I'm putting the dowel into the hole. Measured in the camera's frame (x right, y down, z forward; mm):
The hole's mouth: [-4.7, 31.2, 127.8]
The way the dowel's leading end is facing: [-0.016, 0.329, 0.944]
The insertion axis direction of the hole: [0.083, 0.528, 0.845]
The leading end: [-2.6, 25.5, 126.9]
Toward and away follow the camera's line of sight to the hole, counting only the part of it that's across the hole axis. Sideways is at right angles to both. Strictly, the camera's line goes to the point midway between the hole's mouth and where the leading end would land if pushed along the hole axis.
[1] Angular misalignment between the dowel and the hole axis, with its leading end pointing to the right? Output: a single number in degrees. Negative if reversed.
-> -1
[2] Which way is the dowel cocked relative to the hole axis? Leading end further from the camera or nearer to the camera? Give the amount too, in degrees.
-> 14° further
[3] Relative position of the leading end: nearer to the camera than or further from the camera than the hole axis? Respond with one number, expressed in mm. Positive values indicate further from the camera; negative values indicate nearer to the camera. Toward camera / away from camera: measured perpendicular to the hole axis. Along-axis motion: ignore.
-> 3
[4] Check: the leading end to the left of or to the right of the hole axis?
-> Right
